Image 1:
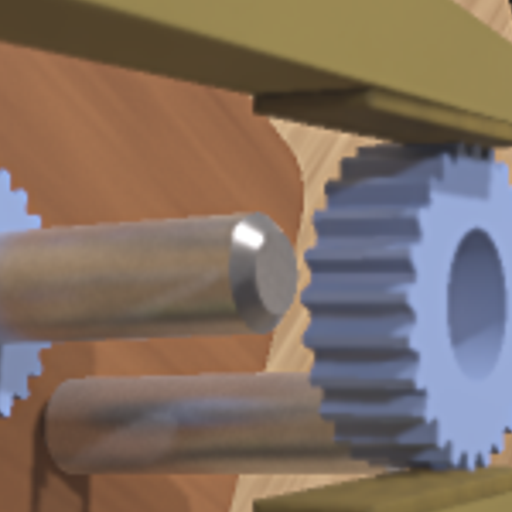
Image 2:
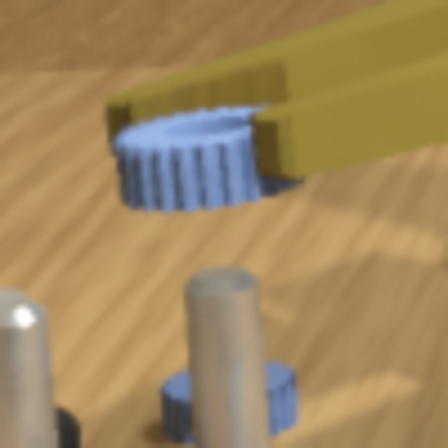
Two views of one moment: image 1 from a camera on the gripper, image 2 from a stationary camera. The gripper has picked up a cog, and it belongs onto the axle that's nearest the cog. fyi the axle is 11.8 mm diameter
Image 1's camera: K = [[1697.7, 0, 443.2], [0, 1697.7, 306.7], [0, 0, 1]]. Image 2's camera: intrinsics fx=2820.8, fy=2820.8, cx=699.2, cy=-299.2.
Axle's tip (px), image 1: [277, 272]
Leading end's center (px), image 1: [378, 305]
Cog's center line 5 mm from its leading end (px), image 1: [427, 305]
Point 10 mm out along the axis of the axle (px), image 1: [369, 266]
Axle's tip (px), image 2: [220, 273]
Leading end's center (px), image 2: [214, 188]
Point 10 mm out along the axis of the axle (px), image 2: [215, 210]
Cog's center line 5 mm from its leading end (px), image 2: [211, 157]
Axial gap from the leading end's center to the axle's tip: 12 mm
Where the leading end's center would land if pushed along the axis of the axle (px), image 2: [220, 264]
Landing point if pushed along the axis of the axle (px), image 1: [262, 310]

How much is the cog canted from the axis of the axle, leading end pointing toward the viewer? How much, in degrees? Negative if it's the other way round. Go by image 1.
0

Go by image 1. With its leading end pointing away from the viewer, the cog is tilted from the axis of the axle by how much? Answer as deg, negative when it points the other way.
0

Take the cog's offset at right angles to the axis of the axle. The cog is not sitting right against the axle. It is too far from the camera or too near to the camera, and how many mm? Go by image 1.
Too near to the camera, by 3 mm.

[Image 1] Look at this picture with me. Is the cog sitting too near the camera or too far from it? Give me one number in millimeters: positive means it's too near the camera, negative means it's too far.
+3 mm
